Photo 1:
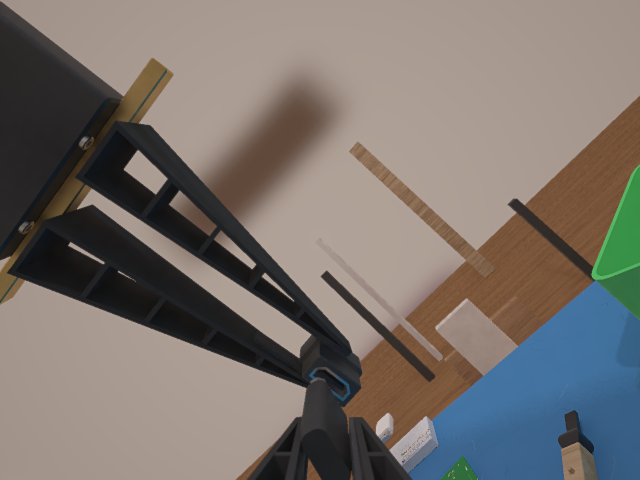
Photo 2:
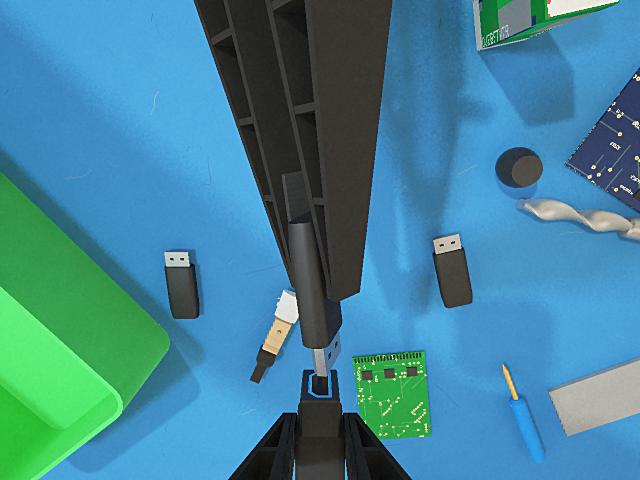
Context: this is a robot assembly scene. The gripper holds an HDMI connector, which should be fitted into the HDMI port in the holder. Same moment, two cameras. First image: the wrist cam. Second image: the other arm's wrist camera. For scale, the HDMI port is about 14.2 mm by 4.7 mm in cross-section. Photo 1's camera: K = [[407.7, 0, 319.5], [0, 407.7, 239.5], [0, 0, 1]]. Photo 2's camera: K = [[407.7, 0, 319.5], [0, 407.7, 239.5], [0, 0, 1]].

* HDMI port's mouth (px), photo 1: (331, 382)
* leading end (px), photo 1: (326, 394)
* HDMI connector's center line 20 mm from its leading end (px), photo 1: (326, 419)
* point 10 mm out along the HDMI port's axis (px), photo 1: (332, 397)
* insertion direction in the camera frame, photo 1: [0.00, -0.16, 0.99]
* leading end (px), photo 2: (327, 362)
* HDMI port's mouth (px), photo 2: (319, 383)
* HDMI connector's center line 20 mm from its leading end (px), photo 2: (319, 297)
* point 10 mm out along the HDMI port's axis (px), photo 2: (319, 350)
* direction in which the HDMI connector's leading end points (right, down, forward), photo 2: [0.12, 0.96, 0.24]
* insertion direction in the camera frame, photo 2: [0.00, 0.99, 0.12]
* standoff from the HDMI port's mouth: 7 mm
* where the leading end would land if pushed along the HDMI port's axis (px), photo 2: (327, 385)
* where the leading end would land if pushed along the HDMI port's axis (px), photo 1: (326, 384)

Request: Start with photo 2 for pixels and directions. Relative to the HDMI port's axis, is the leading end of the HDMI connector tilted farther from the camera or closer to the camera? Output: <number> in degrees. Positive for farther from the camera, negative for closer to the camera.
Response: 7

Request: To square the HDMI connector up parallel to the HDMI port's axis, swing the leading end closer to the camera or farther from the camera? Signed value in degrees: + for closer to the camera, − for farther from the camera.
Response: 7

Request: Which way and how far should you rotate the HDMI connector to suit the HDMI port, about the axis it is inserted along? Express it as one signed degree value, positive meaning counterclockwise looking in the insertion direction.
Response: +20°

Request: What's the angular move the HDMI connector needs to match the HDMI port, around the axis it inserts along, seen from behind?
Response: 20 degrees counterclockwise

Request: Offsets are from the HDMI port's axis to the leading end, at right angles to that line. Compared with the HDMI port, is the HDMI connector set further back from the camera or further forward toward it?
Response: Further forward
